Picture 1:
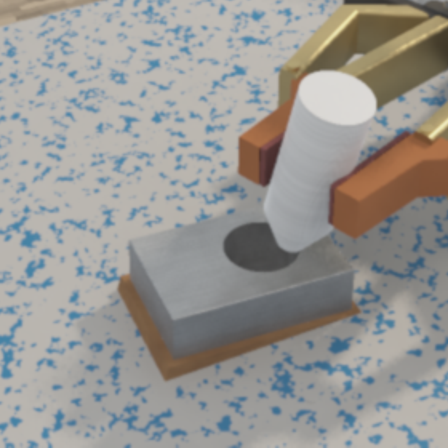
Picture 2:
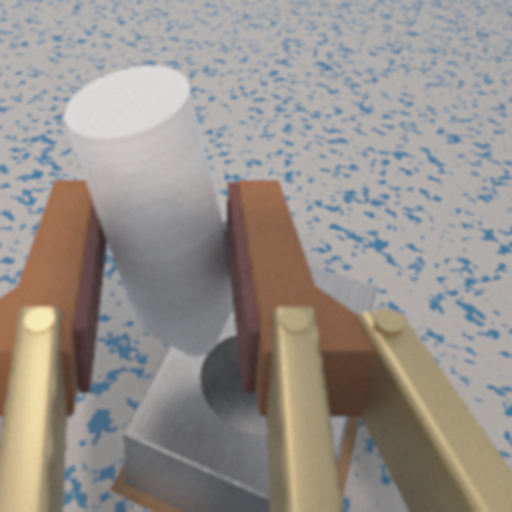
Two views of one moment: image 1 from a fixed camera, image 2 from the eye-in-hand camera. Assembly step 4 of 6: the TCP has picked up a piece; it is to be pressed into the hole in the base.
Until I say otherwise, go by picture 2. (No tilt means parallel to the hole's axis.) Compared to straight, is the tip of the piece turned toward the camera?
No
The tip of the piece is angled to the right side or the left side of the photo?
It is angled to the right side.
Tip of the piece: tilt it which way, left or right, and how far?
13° to the left
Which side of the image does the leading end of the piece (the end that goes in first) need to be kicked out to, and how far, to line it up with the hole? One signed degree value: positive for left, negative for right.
13°
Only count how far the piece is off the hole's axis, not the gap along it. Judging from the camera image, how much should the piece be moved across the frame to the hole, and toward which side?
14 mm toward the right
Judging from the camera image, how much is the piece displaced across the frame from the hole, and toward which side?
14 mm toward the left
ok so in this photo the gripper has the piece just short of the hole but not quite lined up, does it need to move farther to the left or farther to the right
farther to the right
